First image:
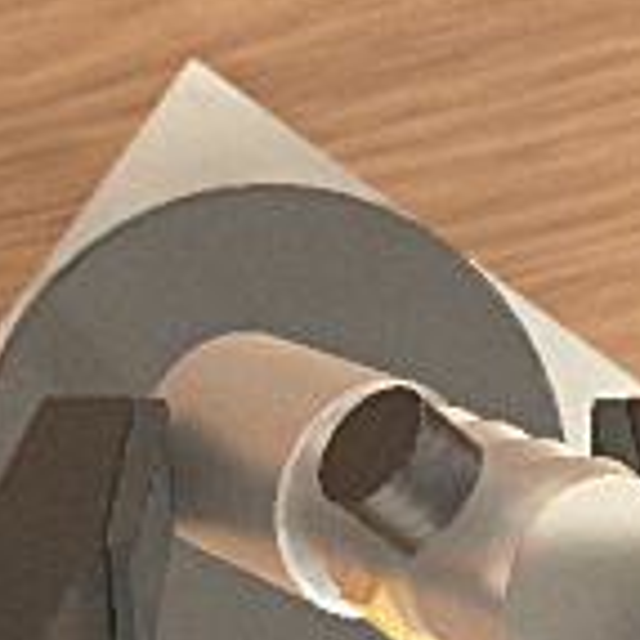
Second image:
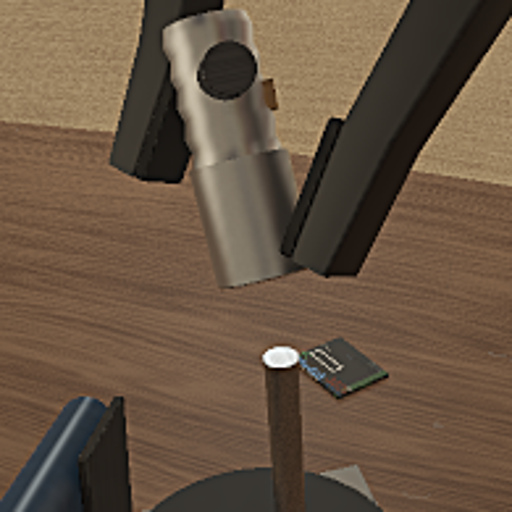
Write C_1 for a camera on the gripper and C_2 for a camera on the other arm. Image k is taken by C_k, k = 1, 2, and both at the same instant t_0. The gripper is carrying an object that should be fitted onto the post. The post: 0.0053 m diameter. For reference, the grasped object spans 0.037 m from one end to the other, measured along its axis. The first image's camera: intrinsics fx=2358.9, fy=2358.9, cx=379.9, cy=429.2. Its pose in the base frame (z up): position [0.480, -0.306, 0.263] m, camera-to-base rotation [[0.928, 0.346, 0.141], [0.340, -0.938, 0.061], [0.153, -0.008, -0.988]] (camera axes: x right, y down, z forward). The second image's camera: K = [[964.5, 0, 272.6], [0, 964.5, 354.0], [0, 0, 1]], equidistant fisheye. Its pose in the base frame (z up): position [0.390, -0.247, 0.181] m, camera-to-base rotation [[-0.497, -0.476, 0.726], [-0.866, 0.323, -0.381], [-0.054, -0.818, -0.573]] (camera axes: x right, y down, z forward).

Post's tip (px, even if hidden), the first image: [214, 468]
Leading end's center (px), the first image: [235, 440]
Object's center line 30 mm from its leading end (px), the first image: [512, 553]
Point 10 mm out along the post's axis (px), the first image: [227, 469]
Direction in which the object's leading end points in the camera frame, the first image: [-0.55, -0.20, 0.81]
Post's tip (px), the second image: [281, 357]
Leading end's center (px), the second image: [266, 277]
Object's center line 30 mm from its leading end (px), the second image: [216, 71]
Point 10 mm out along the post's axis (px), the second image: [277, 300]
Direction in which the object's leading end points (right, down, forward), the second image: [0.24, 0.96, 0.15]
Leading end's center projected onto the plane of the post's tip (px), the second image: [272, 363]
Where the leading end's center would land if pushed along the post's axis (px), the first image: [215, 441]

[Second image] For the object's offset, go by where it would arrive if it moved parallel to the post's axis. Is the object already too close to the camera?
Yes

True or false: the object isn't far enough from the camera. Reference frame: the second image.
True

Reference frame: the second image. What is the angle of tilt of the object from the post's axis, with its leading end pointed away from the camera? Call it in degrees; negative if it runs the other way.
-26

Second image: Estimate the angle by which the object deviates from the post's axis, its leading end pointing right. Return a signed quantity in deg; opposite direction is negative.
+10

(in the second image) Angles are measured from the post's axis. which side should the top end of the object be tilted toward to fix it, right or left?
right

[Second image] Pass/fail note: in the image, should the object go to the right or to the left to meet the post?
To the right

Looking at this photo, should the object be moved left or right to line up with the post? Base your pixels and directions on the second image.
It should be moved right.

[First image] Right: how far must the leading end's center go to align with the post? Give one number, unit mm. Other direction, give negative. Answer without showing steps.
-0.1
